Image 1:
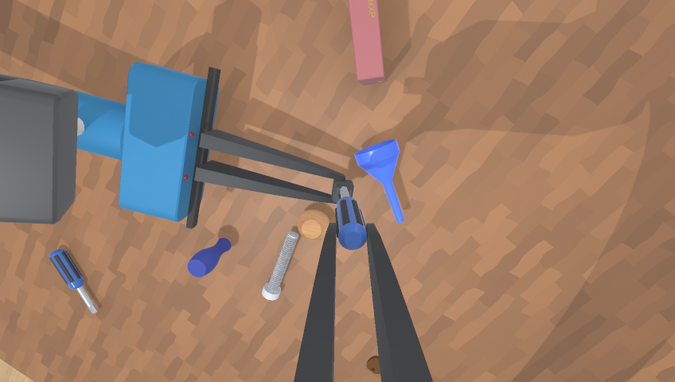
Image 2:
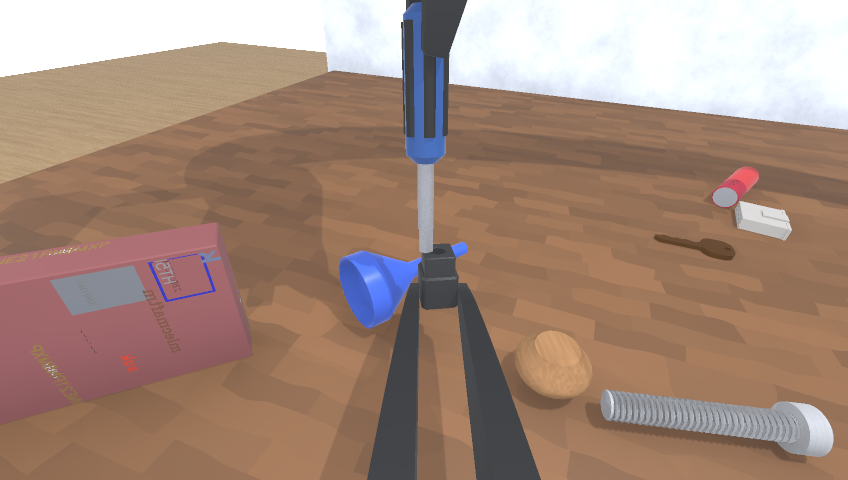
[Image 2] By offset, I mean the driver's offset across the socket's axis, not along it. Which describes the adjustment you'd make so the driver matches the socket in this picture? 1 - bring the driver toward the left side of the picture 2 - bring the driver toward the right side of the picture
2

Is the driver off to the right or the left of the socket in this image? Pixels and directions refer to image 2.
The left
